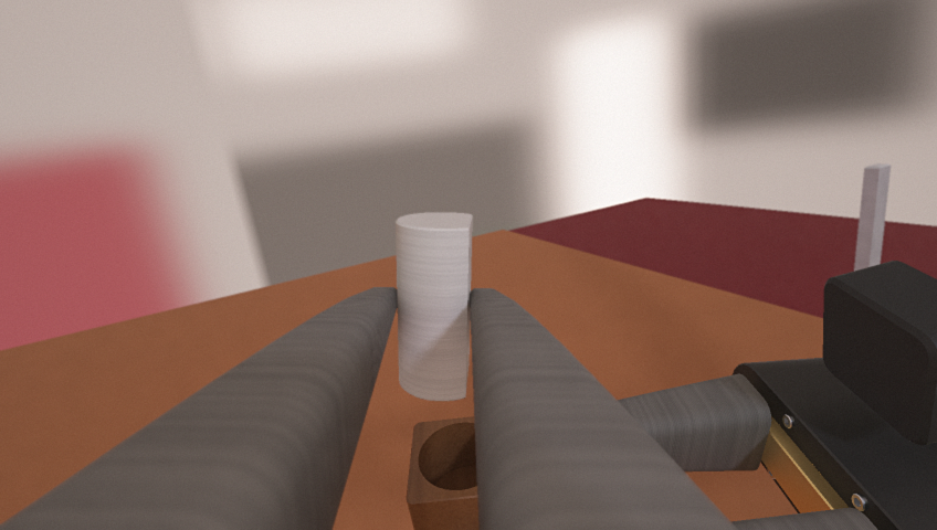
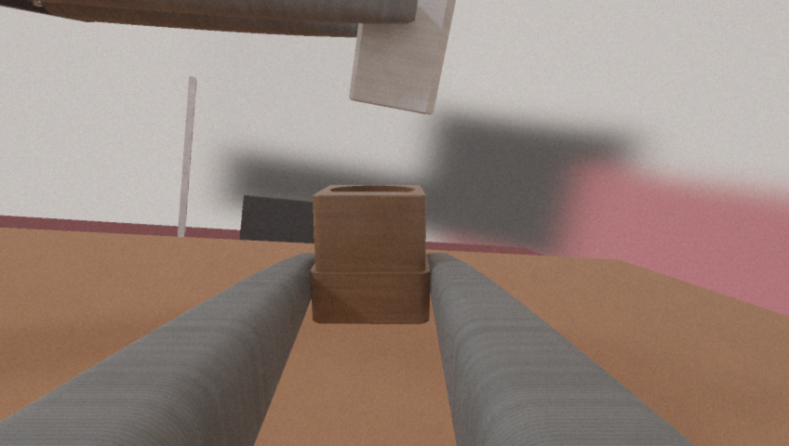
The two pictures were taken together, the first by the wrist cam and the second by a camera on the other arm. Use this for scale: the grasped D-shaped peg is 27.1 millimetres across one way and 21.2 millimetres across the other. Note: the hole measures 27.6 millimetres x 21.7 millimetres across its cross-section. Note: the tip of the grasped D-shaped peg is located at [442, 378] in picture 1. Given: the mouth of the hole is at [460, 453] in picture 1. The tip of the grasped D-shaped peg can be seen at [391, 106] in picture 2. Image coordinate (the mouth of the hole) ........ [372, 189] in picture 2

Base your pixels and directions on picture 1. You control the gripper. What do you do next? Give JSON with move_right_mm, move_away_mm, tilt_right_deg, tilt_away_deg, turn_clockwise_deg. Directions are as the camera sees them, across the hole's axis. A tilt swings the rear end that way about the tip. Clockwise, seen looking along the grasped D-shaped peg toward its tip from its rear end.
{"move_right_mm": 1.4, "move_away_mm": -6.2, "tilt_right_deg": -9, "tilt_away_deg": -9, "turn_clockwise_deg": -4}
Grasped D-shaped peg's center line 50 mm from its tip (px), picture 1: [443, 220]
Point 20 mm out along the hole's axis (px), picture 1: [452, 406]
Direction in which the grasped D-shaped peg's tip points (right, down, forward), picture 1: [-0.02, 0.96, 0.27]
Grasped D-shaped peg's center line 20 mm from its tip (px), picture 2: [402, 38]
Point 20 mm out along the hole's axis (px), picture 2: [372, 126]
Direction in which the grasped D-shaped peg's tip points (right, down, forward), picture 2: [-0.17, 0.93, 0.32]
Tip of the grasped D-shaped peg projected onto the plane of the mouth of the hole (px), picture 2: [391, 188]
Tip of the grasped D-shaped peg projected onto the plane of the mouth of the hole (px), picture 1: [453, 440]

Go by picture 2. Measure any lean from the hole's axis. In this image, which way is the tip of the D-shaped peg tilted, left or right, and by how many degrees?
Left, 10 degrees
